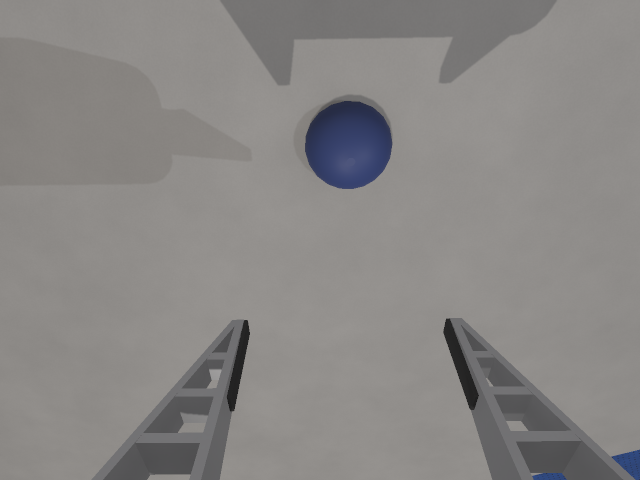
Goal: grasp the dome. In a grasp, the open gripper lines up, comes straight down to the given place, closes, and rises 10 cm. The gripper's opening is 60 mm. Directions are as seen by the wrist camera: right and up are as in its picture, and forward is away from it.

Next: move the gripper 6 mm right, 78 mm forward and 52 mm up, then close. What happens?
A finger catches its edge, and pushes it aside.

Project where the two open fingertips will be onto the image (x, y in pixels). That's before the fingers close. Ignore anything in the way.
[288, 190] and [408, 189]

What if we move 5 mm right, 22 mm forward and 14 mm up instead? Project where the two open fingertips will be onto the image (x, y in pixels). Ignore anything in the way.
[274, 273] and [439, 272]

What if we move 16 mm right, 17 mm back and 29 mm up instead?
[296, 230] and [523, 227]
